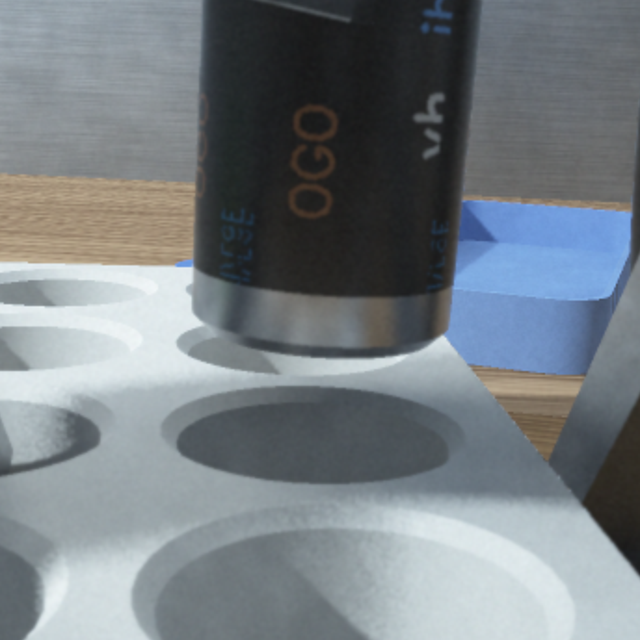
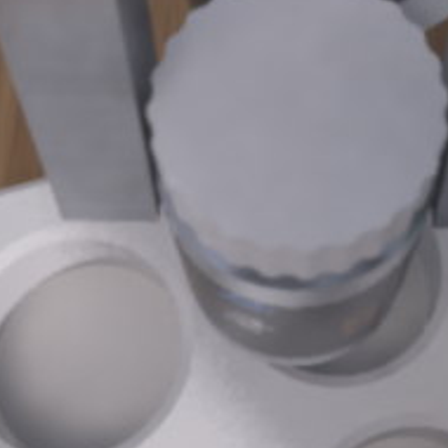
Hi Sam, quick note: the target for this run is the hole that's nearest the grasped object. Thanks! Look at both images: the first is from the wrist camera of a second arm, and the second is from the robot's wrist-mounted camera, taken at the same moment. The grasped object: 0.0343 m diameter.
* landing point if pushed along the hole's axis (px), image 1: (316, 411)
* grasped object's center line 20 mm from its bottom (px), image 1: (330, 178)
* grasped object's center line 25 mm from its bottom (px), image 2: (297, 212)
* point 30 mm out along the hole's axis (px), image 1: (323, 197)
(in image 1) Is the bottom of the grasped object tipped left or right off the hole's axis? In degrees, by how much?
1.7° left
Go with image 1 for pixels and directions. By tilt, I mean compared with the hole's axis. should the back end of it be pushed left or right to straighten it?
left
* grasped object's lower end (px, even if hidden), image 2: (296, 257)
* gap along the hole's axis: 11.7 mm
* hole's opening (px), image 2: (338, 266)
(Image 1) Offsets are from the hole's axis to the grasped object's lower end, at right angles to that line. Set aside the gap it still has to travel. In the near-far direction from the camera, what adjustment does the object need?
Move it nearer the camera.
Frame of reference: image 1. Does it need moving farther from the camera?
No.
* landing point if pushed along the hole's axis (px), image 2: (295, 273)
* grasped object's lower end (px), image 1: (319, 328)
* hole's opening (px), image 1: (314, 428)
